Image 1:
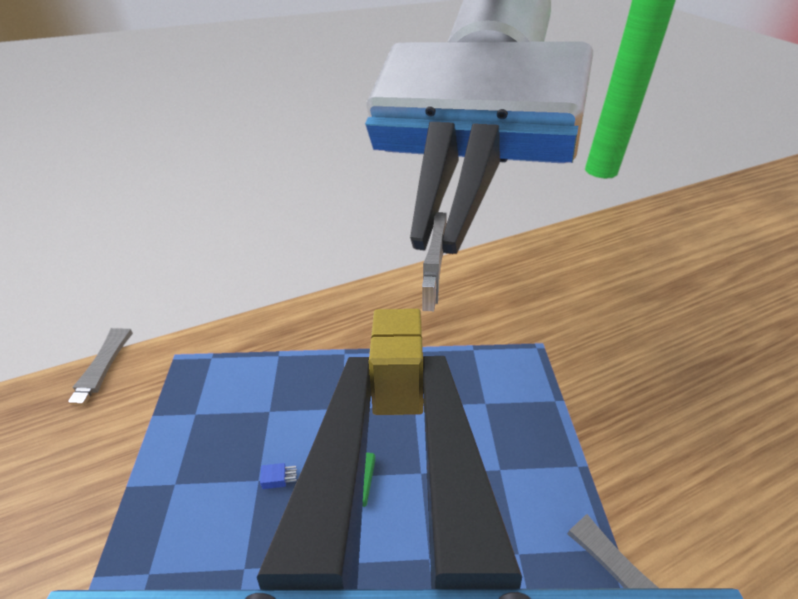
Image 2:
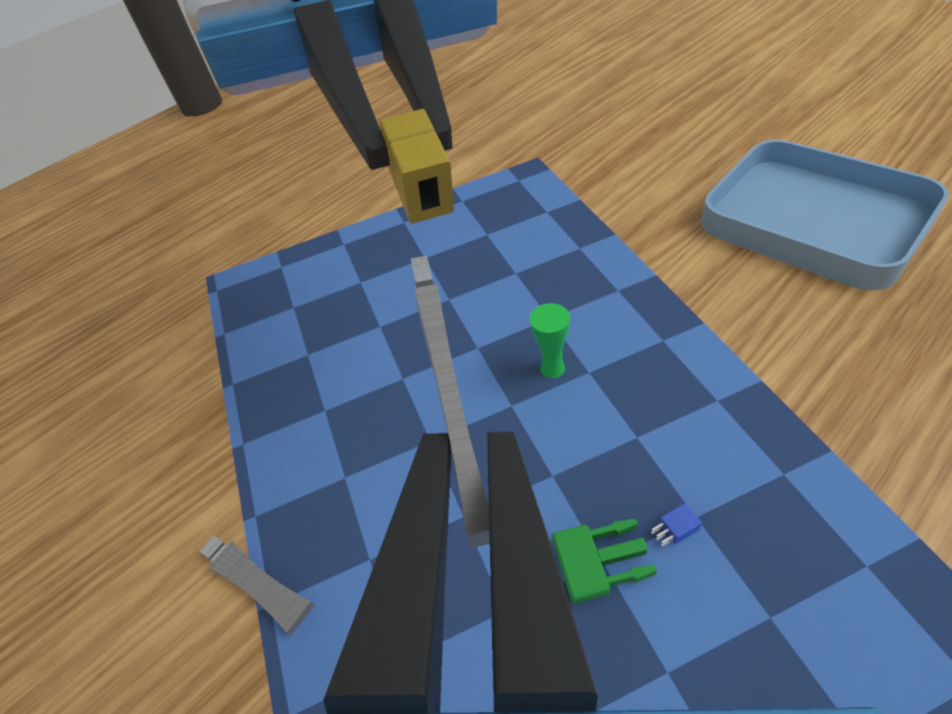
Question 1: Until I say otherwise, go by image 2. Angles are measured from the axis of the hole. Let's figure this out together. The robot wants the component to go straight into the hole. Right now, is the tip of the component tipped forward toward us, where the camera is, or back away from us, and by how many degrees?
Forward toward us, 2 degrees.
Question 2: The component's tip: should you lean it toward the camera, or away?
away
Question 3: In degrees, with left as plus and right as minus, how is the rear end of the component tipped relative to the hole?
+7°
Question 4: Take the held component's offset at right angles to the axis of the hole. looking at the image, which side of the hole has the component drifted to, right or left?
left
